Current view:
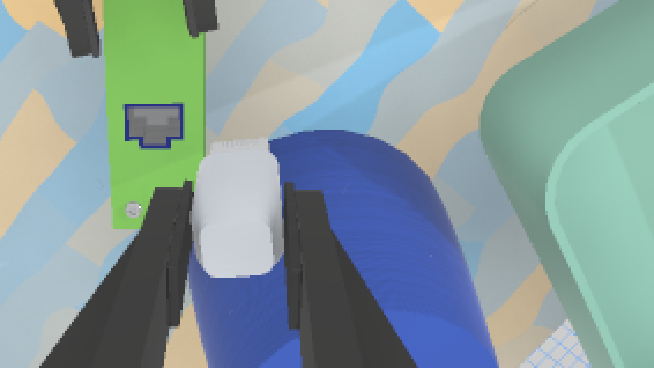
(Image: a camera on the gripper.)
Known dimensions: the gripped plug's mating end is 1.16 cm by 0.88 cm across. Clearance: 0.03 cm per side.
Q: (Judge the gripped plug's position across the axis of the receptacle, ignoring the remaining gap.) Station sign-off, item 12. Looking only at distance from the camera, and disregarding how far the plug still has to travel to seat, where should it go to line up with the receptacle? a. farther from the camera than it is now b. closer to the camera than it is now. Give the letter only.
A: a
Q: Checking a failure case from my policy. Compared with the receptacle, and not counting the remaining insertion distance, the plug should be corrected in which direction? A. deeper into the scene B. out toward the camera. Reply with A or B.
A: A
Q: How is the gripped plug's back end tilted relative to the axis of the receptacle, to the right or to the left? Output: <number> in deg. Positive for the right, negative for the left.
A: -4
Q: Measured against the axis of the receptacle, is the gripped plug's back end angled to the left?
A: Yes
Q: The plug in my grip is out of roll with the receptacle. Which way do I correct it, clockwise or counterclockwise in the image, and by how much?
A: Clockwise, by 6°.
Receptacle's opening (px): x=154, y=122
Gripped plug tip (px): x=241, y=154
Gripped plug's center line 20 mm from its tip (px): x=239, y=192
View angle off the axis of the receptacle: 19°
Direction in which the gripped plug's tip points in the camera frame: [-0.01, -0.35, 0.94]
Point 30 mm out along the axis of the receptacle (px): x=147, y=169
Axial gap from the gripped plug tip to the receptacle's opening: 26.5 mm
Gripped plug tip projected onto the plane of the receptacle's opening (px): x=235, y=114
